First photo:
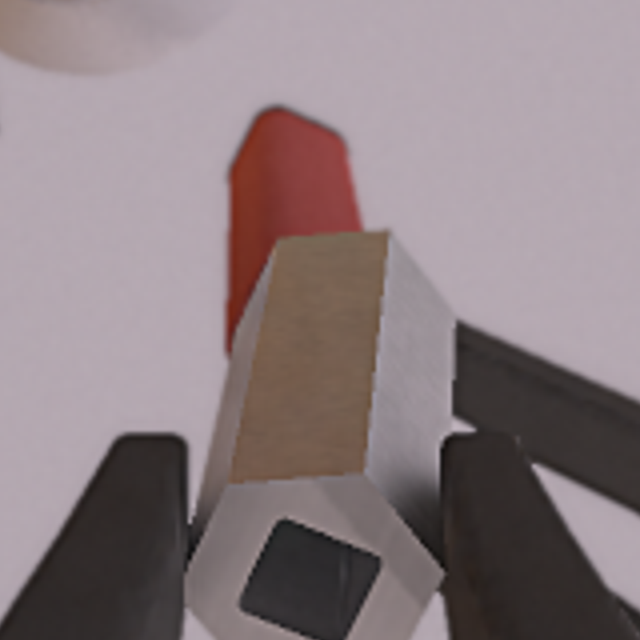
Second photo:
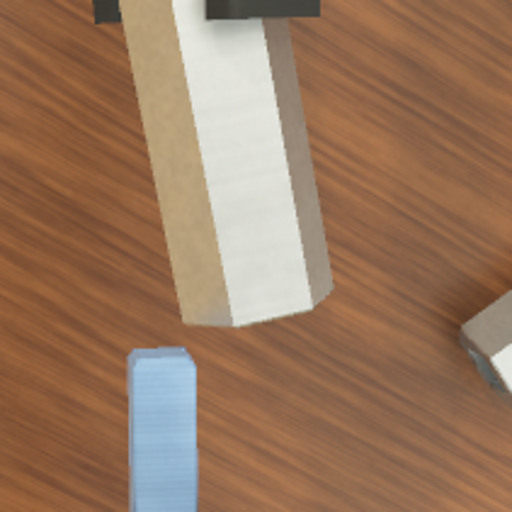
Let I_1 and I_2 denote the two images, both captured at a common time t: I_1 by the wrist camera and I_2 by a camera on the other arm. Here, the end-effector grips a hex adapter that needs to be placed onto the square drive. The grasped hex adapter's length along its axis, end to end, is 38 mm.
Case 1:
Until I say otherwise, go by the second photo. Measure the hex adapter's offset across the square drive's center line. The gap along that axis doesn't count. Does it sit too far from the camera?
Yes.
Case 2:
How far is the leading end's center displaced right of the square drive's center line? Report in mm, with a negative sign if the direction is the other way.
9.8
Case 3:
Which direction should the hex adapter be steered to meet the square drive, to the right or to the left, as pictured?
It should be steered to the left.
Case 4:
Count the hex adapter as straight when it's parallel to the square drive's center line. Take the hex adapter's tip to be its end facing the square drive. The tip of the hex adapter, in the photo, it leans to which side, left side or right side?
right
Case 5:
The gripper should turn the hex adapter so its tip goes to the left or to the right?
So the tip goes to the left.
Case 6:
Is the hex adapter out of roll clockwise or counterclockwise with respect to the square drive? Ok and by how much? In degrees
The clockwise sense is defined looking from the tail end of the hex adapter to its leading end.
2.8 degrees counterclockwise
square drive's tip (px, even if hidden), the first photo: [312, 443]
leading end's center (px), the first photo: [345, 320]
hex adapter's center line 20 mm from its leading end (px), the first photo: [328, 446]
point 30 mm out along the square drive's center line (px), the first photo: [324, 587]
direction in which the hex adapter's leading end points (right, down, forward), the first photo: [0.02, -0.36, 0.93]
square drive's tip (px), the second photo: [161, 352]
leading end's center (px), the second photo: [259, 308]
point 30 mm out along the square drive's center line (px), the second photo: [157, 39]
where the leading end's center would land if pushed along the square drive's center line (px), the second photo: [259, 344]
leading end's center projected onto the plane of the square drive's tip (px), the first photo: [343, 307]
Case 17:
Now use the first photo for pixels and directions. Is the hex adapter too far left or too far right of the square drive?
right
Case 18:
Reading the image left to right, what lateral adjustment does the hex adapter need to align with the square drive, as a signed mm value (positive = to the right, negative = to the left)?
-3.4 mm
